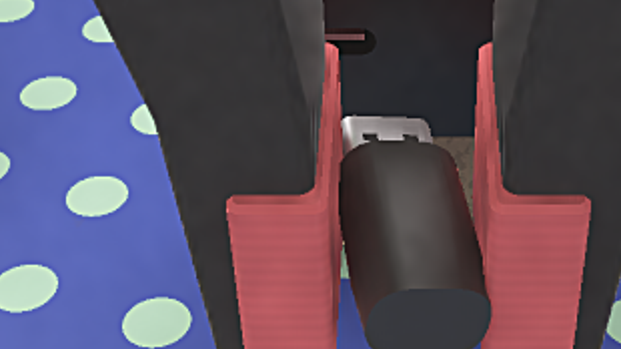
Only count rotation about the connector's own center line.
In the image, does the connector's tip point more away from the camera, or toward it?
Away

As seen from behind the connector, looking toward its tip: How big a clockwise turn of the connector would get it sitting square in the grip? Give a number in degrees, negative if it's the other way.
-9

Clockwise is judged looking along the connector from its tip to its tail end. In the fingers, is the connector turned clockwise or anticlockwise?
Anticlockwise
